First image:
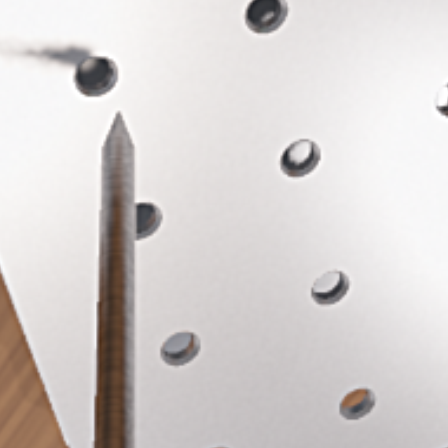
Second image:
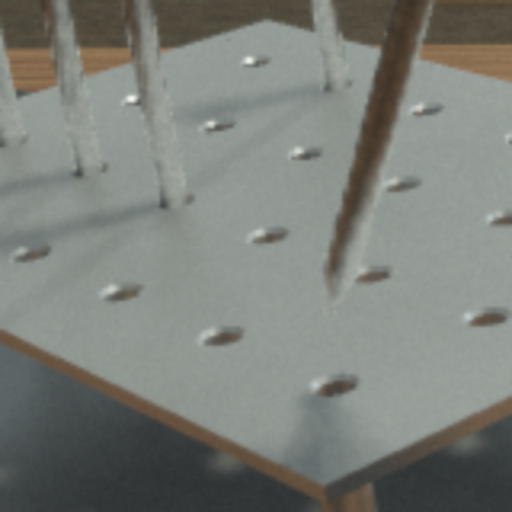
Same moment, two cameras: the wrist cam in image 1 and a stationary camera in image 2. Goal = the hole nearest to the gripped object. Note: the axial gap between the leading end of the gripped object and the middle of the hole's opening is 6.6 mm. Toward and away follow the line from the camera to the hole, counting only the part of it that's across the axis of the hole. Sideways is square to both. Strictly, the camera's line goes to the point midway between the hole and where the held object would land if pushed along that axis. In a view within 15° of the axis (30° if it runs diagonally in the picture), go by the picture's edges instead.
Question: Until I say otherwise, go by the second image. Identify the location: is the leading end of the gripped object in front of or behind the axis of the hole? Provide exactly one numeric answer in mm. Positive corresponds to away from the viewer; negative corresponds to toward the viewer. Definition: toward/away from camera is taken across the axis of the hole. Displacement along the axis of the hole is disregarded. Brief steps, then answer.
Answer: The second image: leading end at x=327, y=315, hole at x=334, y=384
The first image: leading end at x=118, y=112, hole at x=96, y=76
Let g be the gap along the axis, d the offset away from the second image's camera, and s the offset to the right in the second image
s ≈ 0.4 mm
In the second image it looks 6.3 mm out along the axis: 0.91 g + 0.42 d = 6.3
In the first image it looks 0.2 mm across the axis (right is positive): 0.72 d - 0.69 s = 0.2
Solving: g = 6.6 mm, d = 0.7 mm
So: 0.7
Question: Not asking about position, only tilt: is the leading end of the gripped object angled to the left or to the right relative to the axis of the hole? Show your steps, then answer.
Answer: Leading end at x=327, y=315
20 mm back along its center line: x=380, y=123
If it were straight, that would be at x=293, y=105
The difference has a component of 82.0 px to the right
At about 11.65 px/mm, that's 82.0 / 11.65 = 7.0 mm
Its rear end leans asin(7.0 / 20) = 20° that way, so its leading end points to the left
So: Left
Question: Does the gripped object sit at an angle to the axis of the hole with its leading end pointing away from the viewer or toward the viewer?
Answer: Away
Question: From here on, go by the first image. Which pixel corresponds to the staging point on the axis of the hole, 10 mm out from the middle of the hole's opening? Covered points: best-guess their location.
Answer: x=123, y=124
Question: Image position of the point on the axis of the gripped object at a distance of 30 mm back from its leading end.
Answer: x=115, y=386
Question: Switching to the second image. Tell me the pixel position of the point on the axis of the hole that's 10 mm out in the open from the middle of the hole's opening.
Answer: x=318, y=284
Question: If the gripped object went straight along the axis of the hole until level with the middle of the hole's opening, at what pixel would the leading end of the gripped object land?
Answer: x=338, y=381
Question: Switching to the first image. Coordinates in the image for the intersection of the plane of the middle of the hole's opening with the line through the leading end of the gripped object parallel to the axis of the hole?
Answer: x=100, y=81
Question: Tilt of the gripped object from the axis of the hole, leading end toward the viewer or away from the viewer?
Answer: Toward
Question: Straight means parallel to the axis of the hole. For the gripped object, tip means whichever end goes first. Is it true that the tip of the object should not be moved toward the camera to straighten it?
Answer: Yes
